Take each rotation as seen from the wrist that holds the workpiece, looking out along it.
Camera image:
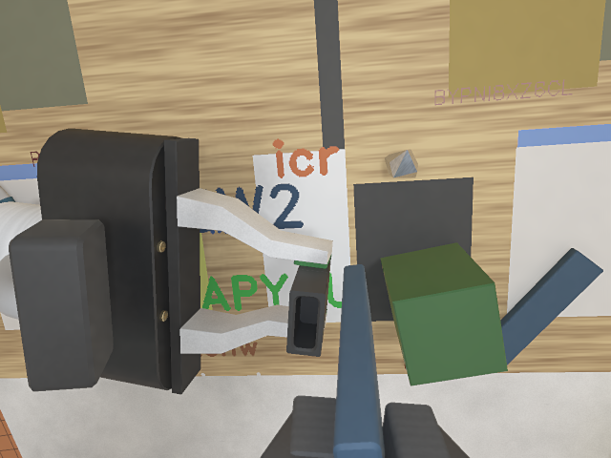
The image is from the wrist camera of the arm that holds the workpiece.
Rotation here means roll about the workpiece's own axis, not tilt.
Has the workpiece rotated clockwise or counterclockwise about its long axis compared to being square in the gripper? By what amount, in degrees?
13° counterclockwise
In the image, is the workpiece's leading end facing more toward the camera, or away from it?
Away
